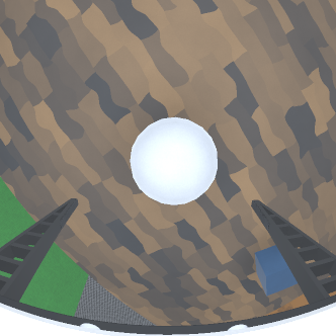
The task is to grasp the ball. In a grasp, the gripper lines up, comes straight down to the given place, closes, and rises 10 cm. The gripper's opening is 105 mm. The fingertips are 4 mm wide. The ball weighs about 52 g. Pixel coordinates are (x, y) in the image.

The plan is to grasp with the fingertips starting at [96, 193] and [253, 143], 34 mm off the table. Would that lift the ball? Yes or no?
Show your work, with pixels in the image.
Way in: clear.
The fingers overlap it by 21 mm from their tips.
Width at the pads: 52 mm
Once gripped, the pads press on it about 15° from head-on.
Weight: about 52 g
Center of mass: [174, 161], 3 mm horizontally from the middle of where it's gripped
The pads can hold that.
Answer: Yes
